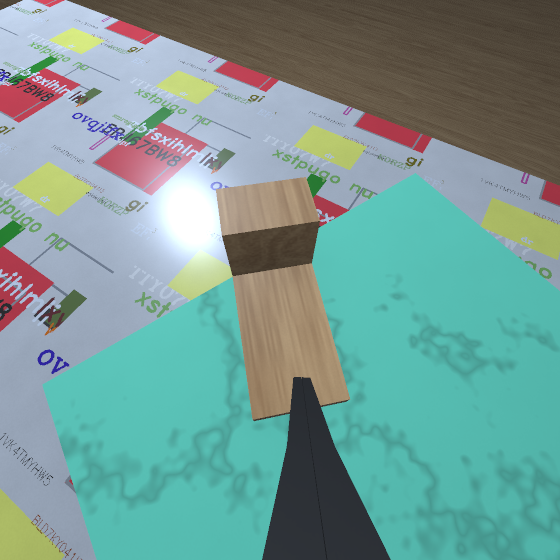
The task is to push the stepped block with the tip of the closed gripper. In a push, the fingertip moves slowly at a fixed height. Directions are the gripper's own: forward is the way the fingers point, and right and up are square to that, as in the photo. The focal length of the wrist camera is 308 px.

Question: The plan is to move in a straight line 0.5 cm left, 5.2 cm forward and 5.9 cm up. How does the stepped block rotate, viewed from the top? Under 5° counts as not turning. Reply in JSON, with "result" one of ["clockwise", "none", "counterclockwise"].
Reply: {"result": "counterclockwise"}
